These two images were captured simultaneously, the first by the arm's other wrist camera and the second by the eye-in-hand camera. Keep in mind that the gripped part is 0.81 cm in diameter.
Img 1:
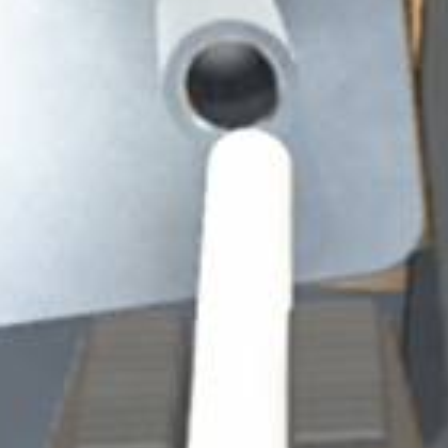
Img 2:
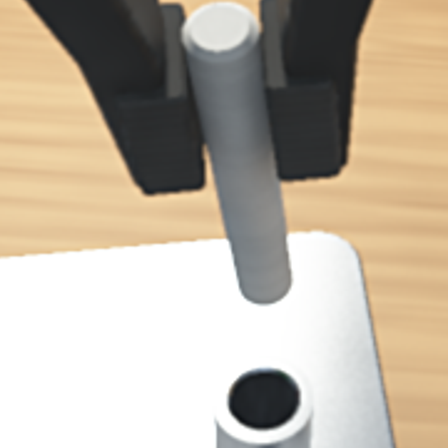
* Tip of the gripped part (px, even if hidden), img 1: (250,164)
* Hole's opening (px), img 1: (231,86)
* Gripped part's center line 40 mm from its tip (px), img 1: (242,393)
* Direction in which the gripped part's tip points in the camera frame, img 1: [-0.12, -0.59, 0.80]
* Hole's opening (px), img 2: (263,398)
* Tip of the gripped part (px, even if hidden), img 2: (265,284)
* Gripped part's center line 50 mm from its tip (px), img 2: (228,75)
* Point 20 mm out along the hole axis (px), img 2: (264,321)
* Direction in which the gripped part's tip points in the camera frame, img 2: [-0.01, 0.59, 0.81]
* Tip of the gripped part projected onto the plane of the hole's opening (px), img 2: (264,397)
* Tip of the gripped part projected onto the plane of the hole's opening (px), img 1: (233,86)

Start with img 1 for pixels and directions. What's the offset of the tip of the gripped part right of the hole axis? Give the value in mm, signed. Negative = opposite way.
0

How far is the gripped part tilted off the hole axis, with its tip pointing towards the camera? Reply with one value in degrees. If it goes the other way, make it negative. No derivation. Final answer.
9

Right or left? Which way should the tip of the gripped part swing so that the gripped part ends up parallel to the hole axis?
Left

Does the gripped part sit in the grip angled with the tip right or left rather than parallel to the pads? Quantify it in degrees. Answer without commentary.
0°
